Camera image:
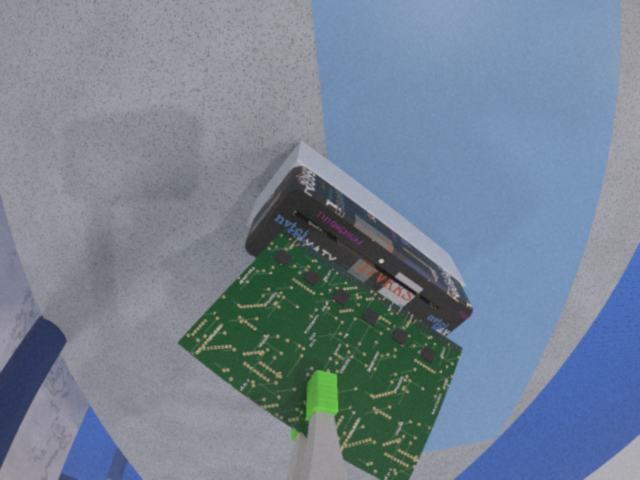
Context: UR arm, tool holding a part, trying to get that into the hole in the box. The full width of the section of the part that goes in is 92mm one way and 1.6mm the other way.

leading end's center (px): (374, 290)
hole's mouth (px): (375, 266)
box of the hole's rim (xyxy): [295, 211, 437, 309]
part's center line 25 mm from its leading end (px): (347, 336)
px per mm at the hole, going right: 2.1
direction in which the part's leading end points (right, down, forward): [0.50, -0.60, 0.63]
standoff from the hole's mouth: 20.7 mm
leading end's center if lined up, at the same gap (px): (381, 295)
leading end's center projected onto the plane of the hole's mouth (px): (369, 262)
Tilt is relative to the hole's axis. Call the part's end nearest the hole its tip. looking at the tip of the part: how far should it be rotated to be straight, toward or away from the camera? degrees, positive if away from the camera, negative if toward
+4°
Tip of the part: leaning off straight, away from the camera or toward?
Toward
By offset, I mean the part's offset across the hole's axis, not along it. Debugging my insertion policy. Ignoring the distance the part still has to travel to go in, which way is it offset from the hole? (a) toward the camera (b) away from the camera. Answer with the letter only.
a
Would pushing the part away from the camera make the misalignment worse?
No
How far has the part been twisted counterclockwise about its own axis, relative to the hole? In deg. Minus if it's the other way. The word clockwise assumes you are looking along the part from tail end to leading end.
17
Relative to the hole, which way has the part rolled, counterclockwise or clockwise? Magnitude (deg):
counterclockwise, 17°
